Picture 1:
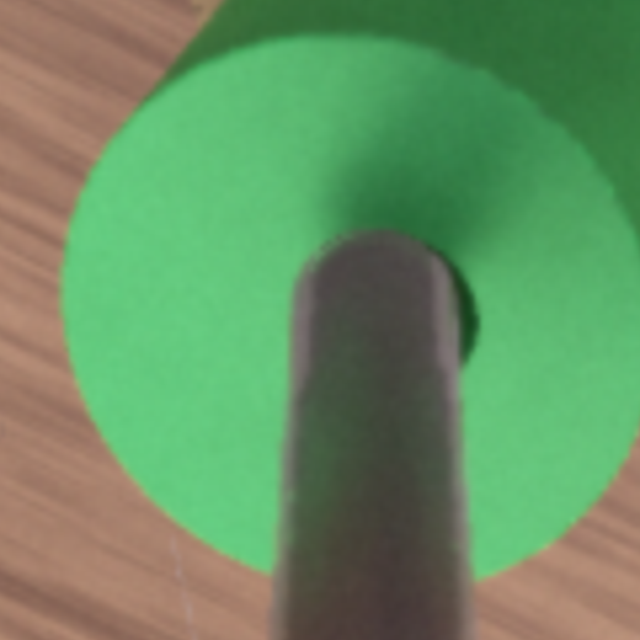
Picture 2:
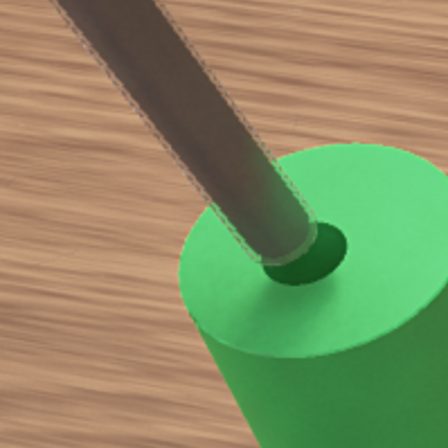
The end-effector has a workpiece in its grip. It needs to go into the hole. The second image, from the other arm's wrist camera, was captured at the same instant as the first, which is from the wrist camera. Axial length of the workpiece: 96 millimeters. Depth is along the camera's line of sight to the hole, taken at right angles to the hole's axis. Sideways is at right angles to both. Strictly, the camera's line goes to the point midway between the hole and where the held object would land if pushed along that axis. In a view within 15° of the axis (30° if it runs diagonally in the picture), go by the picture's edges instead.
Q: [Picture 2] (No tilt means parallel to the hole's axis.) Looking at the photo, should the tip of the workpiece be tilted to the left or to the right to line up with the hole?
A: To the left.

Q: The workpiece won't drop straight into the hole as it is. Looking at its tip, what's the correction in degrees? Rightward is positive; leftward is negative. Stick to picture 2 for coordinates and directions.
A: -10°

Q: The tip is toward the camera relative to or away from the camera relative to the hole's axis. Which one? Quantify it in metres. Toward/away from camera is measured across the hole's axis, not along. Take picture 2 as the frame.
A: 0.004 m toward

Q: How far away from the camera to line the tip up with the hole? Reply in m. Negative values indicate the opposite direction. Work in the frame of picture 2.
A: 0.004
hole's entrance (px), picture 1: (389, 318)
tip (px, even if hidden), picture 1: (373, 300)
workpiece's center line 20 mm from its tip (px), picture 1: (373, 426)
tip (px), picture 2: (285, 238)
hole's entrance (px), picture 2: (304, 253)
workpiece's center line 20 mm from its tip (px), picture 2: (214, 144)
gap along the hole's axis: 0.008 m
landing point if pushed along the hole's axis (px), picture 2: (302, 276)
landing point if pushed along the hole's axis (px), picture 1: (394, 256)

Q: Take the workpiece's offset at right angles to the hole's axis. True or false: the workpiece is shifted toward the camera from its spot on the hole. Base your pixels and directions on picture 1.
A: True

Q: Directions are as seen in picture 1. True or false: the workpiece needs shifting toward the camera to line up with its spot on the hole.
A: False
